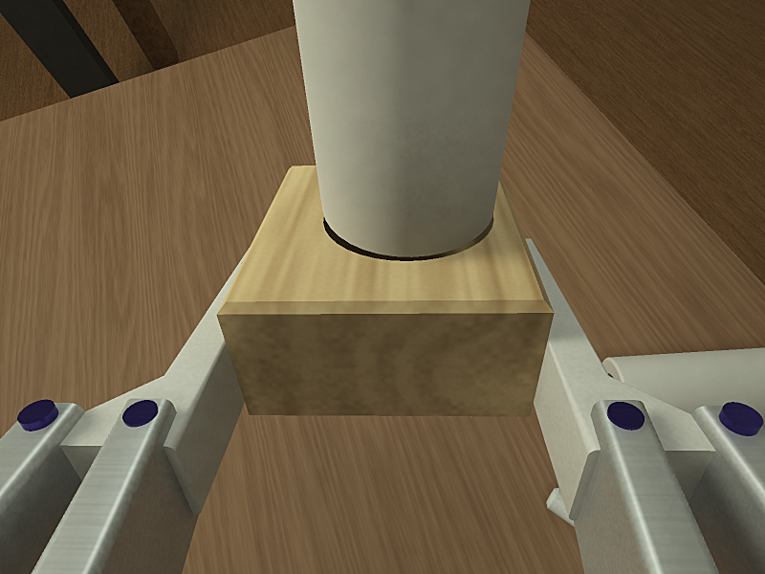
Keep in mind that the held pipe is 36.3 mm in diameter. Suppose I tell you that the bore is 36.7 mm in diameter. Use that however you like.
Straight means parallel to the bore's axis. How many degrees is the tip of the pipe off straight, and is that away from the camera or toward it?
9°, away from the camera
